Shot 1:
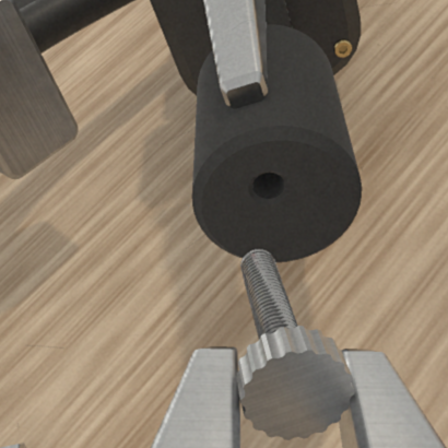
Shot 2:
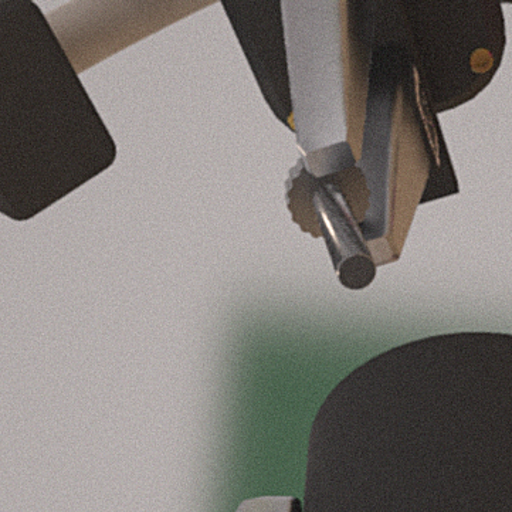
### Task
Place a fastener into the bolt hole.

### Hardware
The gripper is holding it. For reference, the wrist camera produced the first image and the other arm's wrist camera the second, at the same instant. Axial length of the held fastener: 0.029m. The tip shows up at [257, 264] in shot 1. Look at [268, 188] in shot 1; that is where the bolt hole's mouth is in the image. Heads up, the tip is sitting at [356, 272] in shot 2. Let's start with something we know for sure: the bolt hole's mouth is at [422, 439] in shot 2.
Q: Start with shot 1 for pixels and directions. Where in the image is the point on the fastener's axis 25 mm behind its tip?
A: [291, 375]
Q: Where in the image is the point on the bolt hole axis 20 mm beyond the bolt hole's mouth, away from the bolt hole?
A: [275, 264]
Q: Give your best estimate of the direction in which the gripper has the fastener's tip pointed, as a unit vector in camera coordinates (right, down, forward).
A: [-0.10, -0.49, 0.86]
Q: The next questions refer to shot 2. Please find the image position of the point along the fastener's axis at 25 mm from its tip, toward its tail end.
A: [328, 198]
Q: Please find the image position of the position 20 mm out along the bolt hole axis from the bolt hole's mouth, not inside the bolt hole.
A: [416, 315]
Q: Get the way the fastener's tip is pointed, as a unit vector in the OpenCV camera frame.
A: [0.20, 0.55, -0.81]
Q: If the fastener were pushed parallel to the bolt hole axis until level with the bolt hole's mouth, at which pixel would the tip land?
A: [350, 430]
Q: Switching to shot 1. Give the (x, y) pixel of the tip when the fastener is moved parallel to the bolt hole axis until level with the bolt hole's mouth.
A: [250, 157]
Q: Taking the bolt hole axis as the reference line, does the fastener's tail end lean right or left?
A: right
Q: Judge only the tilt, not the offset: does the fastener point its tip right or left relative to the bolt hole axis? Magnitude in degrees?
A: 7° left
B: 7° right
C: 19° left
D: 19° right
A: A
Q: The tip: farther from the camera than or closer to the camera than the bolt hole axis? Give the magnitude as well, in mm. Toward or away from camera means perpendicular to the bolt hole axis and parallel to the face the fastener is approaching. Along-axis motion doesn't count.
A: closer, 7 mm
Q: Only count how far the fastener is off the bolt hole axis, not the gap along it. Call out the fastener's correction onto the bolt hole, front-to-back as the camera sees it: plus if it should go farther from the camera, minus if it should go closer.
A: +7 mm
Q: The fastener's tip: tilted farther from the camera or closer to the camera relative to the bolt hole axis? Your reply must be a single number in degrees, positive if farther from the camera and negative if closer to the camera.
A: 12
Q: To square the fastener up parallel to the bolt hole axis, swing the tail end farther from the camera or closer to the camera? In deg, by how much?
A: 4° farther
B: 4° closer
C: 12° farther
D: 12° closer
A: C
